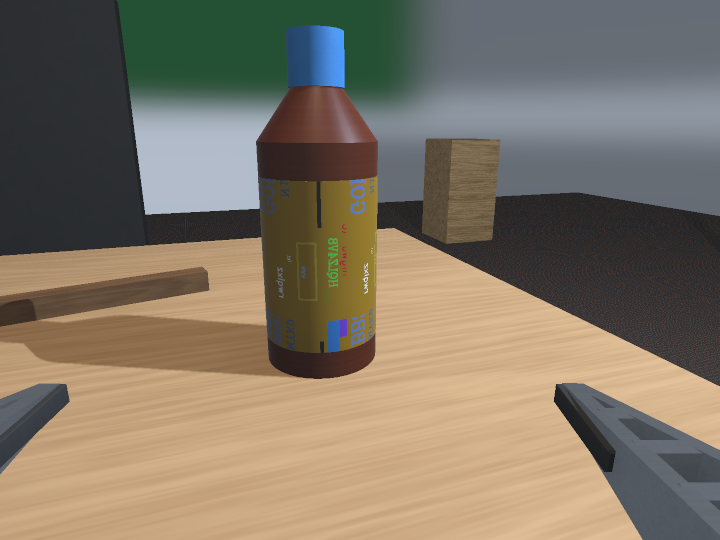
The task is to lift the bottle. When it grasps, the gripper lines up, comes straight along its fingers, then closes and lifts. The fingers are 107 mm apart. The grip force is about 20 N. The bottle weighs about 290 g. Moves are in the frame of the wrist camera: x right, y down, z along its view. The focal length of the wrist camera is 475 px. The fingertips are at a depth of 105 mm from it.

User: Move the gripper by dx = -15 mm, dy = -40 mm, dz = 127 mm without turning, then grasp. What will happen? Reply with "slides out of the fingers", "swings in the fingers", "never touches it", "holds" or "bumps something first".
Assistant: slides out of the fingers
